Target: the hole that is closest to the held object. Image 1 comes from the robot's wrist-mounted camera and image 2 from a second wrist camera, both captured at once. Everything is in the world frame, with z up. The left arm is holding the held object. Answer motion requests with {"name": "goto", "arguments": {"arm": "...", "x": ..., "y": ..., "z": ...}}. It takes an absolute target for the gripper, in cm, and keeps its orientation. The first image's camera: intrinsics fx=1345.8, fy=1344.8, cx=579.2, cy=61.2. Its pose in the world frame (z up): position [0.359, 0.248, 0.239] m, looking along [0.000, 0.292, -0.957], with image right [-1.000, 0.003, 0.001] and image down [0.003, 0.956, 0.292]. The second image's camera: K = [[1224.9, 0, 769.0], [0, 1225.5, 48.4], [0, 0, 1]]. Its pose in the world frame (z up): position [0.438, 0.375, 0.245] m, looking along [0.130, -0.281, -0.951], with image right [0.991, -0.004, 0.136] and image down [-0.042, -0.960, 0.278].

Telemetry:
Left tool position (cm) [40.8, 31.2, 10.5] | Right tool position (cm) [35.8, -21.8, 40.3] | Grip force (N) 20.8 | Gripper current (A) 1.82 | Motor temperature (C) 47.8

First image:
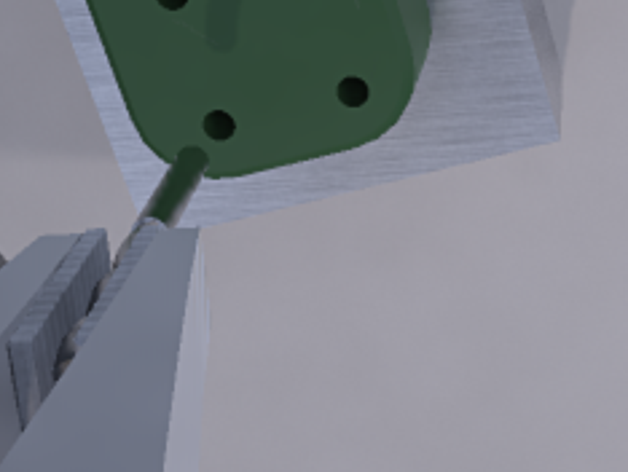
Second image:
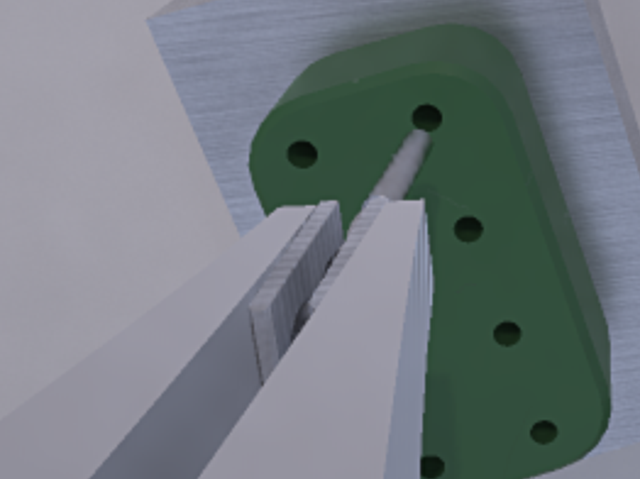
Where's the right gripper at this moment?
[35.8, -21.8, 40.3]
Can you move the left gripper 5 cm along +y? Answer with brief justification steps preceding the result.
Now at [40.8, 31.2, 10.5]
Move by [0.0, 5.0, 0.0]
x: 40.8 + 0.0 = 40.8
y: 31.2 + 5.0 = 36.2
z: 10.5 + 0.0 = 10.5
=> {"name": "goto", "arguments": {"arm": "left", "x": 40.8, "y": 36.2, "z": 10.5}}
